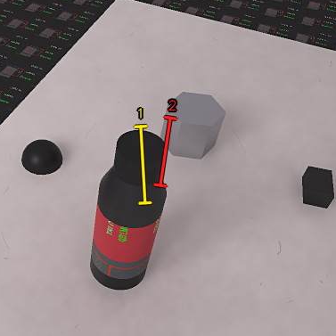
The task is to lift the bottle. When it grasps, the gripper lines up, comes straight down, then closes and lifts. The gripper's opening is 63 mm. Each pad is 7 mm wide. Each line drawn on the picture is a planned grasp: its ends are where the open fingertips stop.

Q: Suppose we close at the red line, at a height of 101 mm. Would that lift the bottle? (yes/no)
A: no
